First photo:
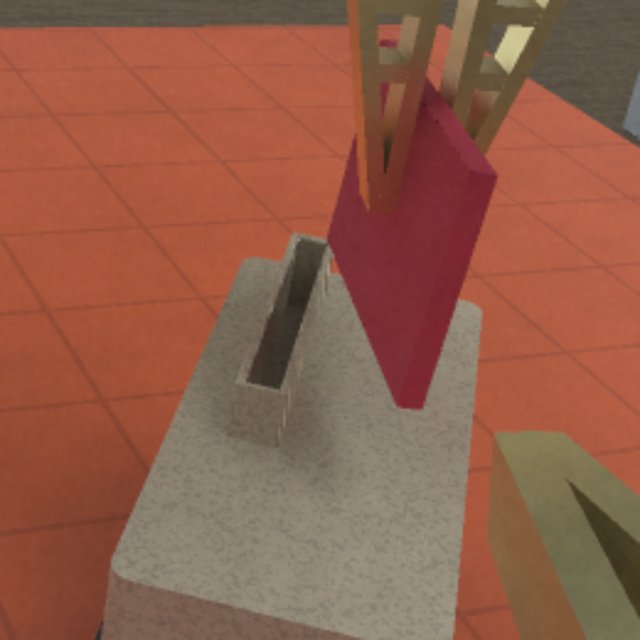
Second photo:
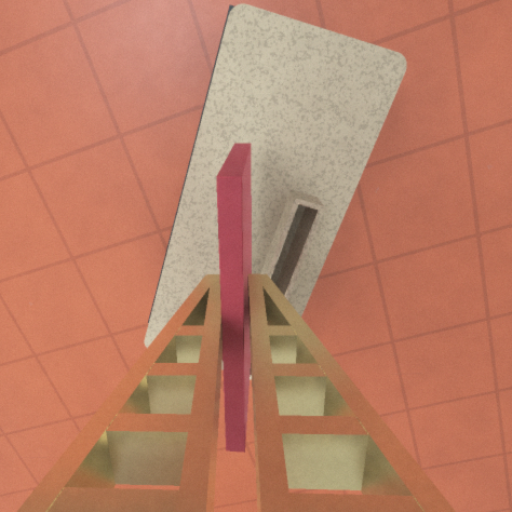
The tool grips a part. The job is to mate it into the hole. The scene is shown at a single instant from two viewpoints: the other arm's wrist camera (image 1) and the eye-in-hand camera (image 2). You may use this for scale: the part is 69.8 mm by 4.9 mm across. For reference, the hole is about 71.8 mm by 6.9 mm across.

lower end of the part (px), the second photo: (244, 252)
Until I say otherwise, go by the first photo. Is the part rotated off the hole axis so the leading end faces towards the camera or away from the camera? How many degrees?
1.5 degrees towards
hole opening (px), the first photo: (290, 305)
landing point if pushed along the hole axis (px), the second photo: (243, 241)
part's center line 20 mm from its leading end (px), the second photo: (240, 280)
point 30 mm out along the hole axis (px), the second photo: (281, 346)
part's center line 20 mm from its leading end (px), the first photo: (395, 227)
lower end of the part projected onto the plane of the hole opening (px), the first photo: (359, 360)
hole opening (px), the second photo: (273, 298)
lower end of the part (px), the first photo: (369, 316)
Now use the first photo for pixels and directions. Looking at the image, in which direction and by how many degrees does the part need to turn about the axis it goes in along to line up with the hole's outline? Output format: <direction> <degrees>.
clockwise 17.9
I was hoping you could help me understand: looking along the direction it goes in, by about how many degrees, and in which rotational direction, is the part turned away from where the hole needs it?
17.9° counterclockwise
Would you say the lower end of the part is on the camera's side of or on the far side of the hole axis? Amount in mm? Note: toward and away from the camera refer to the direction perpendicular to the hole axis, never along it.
18.6 mm to the camera's side
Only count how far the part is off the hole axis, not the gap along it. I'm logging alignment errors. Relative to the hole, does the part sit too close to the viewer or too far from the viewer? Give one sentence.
It sits too close to the viewer.
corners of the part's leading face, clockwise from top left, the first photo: (326, 240), (347, 243), (421, 411), (396, 407)
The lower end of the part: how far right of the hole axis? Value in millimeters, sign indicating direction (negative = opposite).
16.4
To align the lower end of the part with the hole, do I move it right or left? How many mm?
16.4 mm left
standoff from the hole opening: 10.3 mm
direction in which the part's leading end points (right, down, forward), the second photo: [0.12, -0.38, 0.92]
